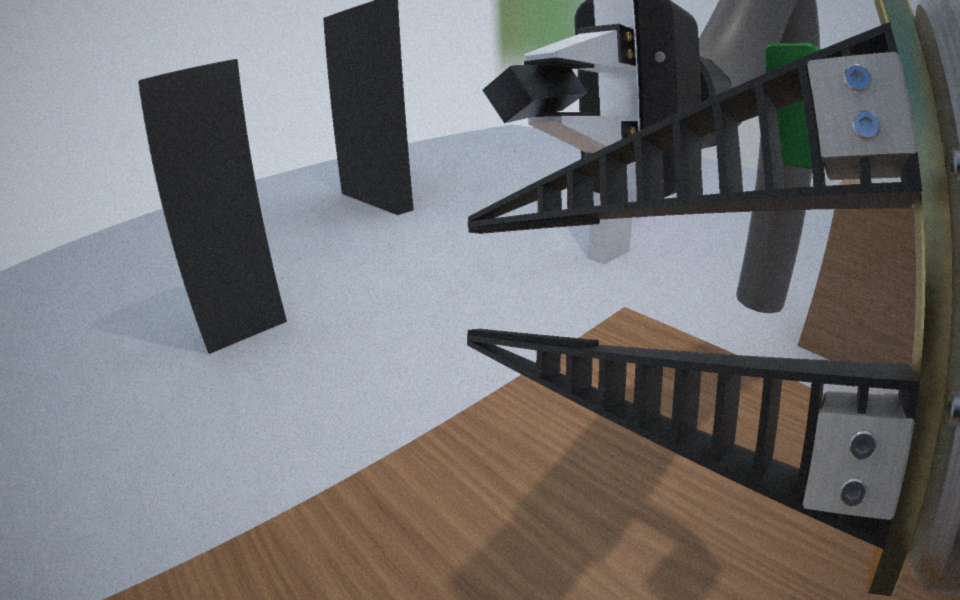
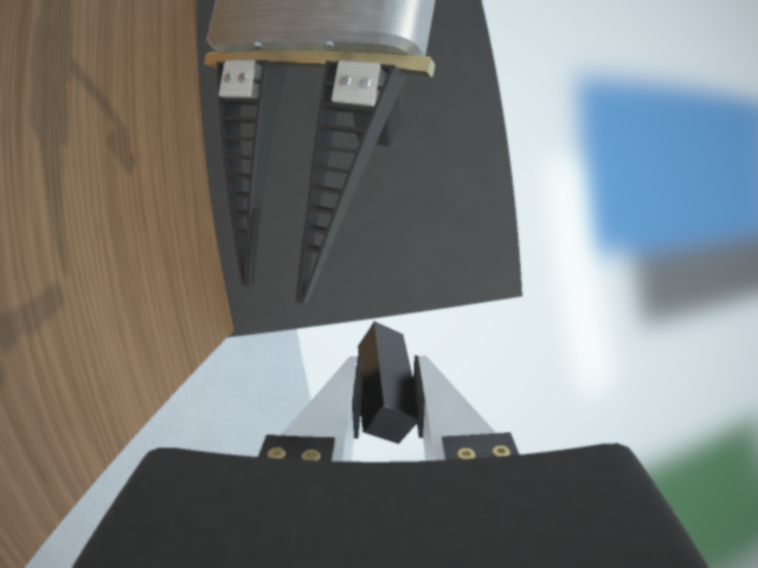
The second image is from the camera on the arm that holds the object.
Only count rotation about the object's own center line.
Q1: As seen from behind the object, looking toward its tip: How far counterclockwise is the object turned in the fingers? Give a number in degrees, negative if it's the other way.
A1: -31

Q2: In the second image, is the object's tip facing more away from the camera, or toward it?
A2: away

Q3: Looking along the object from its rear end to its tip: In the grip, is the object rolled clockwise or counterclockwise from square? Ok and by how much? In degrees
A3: clockwise, 31°
